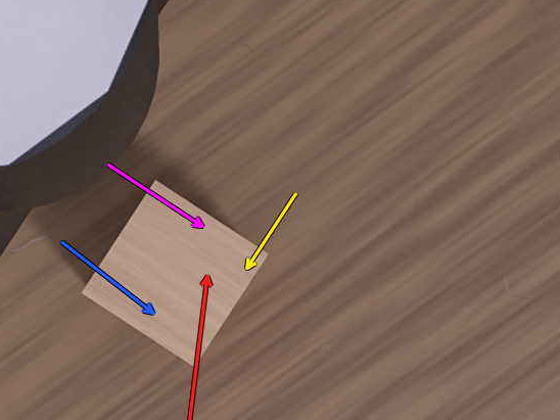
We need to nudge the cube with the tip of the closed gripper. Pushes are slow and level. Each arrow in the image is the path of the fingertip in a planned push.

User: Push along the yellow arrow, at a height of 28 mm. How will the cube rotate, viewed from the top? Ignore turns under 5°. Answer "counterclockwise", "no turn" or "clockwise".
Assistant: clockwise
